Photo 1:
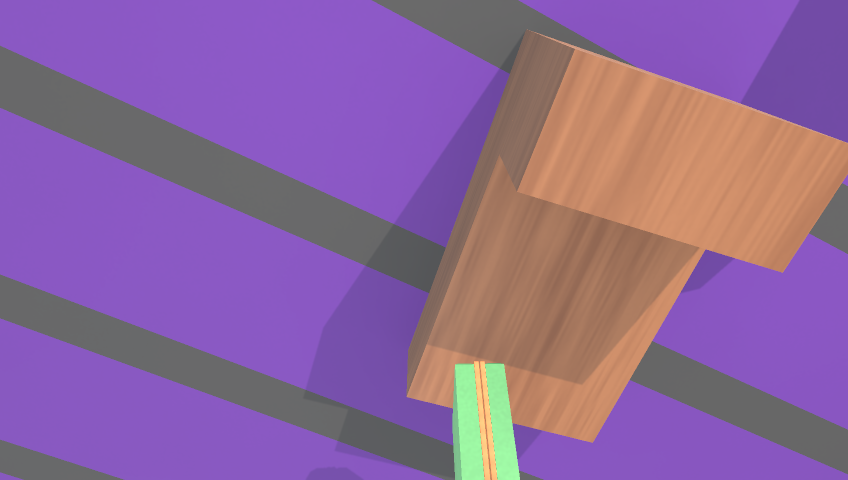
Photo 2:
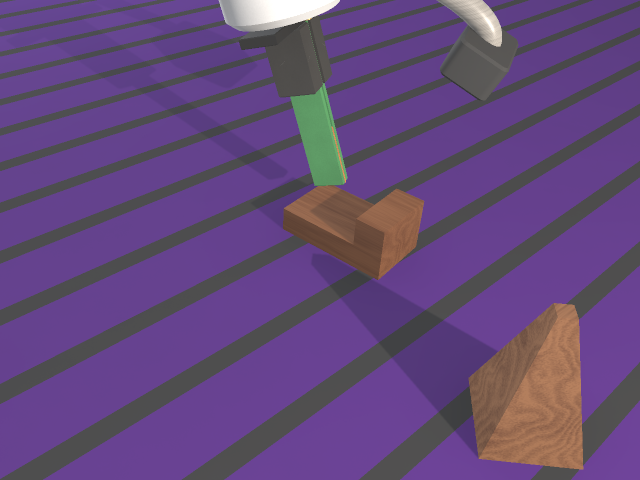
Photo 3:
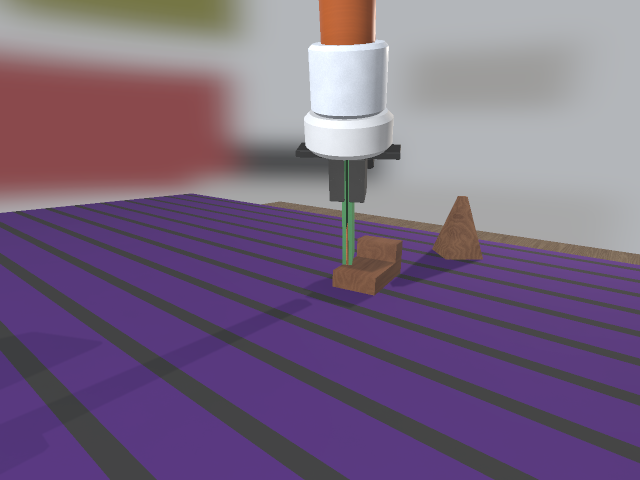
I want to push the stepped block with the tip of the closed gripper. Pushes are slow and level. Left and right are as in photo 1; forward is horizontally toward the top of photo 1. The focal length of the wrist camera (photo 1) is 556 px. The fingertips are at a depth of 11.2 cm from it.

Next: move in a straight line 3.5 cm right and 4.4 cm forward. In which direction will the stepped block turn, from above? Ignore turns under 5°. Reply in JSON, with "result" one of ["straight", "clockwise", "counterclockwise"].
{"result": "straight"}
